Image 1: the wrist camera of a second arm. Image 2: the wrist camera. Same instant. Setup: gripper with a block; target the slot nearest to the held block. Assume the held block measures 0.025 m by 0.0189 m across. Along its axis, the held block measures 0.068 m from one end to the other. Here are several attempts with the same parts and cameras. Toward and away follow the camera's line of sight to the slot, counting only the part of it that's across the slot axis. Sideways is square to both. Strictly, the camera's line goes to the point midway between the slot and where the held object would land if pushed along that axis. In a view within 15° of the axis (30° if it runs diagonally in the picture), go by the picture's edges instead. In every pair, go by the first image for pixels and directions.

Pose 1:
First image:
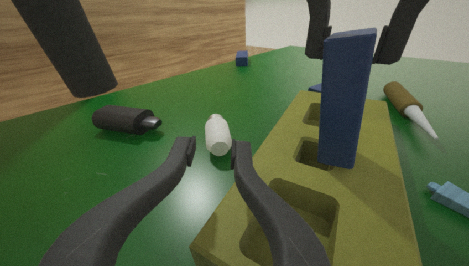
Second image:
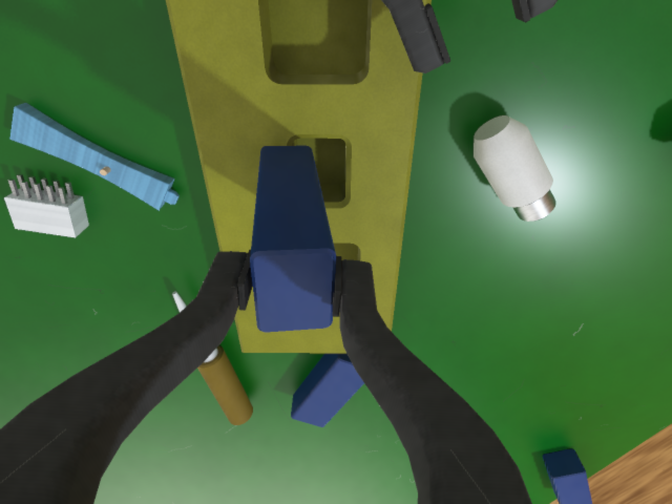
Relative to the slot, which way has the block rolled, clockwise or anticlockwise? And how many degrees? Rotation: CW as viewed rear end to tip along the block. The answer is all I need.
2.6° clockwise

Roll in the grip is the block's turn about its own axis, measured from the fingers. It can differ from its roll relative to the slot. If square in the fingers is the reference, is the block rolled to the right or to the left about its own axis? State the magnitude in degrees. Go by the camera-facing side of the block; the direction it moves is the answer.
2.4° right

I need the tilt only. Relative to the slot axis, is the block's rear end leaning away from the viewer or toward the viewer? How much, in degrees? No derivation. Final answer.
0.3° away

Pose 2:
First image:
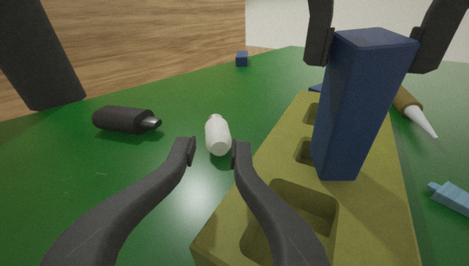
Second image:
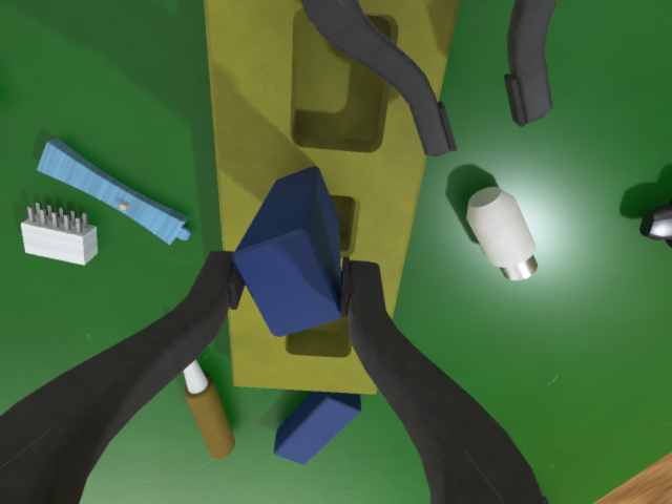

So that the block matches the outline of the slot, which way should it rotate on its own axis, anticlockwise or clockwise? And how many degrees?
25.1° clockwise

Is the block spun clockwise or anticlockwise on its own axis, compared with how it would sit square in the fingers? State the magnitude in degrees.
25.1° anticlockwise

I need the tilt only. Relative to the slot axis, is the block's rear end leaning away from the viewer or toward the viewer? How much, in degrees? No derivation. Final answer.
6.1° toward

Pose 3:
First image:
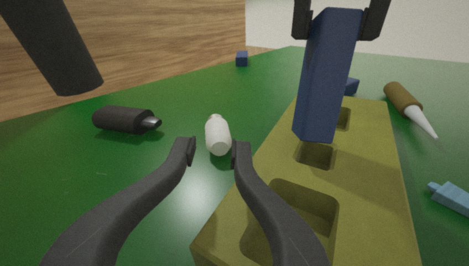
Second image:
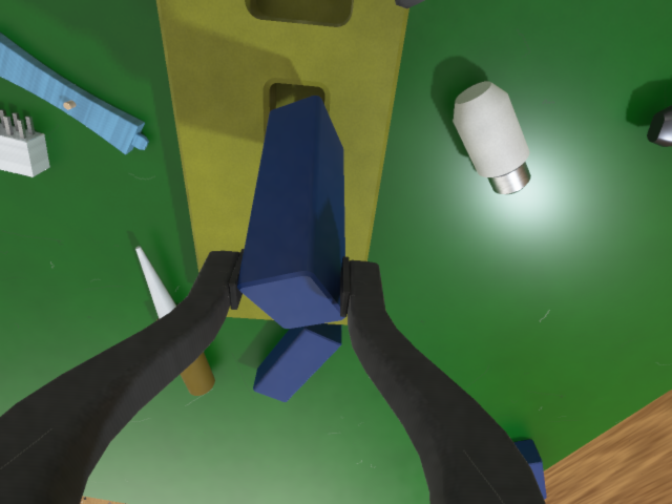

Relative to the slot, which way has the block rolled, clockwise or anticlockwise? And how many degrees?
25.3° anticlockwise

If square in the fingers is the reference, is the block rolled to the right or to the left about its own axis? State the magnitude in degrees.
24.9° right

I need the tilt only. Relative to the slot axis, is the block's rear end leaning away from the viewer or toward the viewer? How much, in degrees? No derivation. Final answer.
19.4° away

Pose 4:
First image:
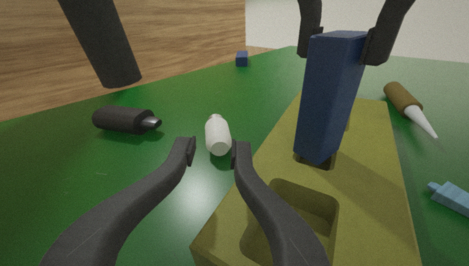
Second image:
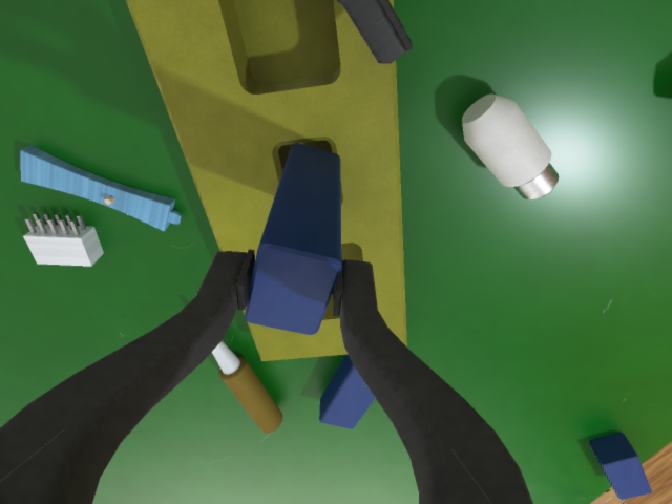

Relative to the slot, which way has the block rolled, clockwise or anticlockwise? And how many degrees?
23.5° clockwise

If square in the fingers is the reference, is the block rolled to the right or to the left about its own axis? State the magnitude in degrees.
10.9° left

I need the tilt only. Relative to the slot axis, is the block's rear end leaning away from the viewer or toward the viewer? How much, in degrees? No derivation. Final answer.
0.0°

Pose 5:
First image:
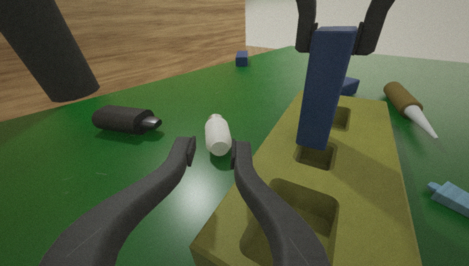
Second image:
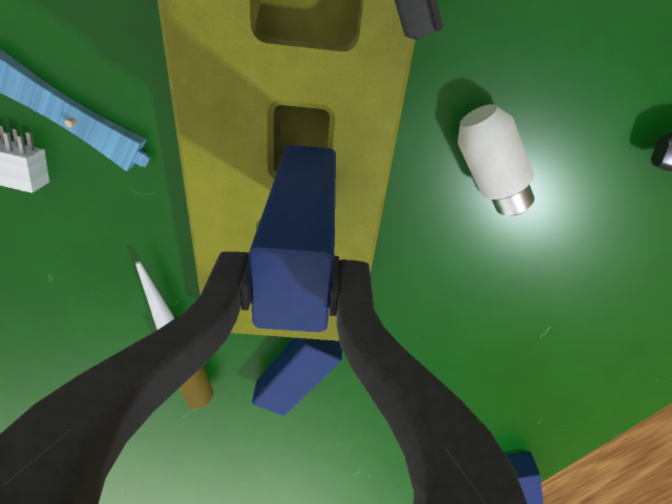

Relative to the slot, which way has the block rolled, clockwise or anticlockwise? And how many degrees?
0.7° anticlockwise

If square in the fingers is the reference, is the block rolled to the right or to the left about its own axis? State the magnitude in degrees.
0.1° right

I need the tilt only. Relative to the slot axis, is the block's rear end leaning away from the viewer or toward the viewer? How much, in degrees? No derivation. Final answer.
0.0°

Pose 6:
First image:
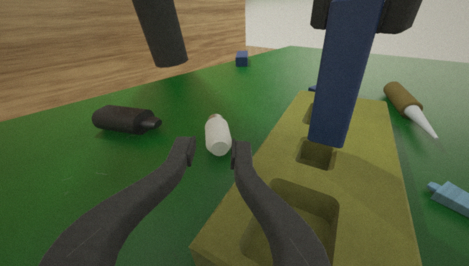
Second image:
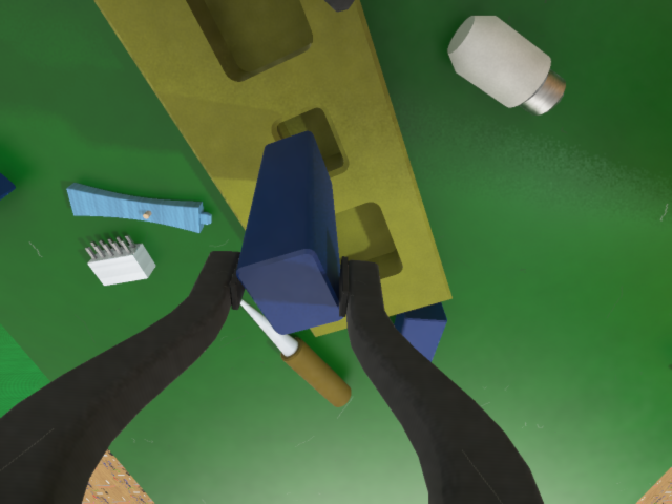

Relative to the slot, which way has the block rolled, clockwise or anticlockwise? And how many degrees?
4.1° clockwise

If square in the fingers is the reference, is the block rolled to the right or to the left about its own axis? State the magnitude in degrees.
23.0° right

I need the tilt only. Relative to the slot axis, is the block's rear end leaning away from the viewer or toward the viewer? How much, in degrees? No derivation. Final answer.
4.4° away
